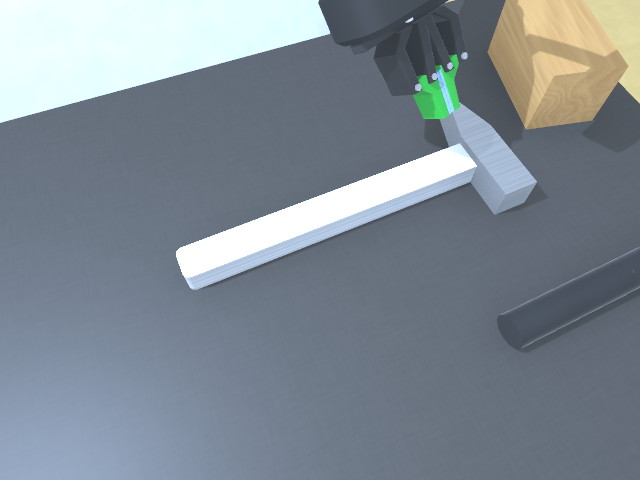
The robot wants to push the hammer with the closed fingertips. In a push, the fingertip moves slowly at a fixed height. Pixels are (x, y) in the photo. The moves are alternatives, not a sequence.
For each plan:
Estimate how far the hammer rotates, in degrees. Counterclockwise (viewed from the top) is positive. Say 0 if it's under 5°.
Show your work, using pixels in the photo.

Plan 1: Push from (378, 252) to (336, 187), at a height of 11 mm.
Center of mass: (465, 164)
Looking along the push, its line passes 105 mm left of the center of mass.
Pushing on the left turns it clockwise.
Answer: -31

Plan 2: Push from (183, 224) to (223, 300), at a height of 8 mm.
Center of mass: (465, 164)
Looking along the push, its line passes 224 mm right of the center of mass.
Pushing on the right turns it counterclockwise.
Answer: 13

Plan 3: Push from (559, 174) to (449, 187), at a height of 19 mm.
Center of mass: (465, 164)
Looking along the push, its line passes 24 mm left of the center of mass.
Pushing on the left turns it clockwise.
Answer: -62
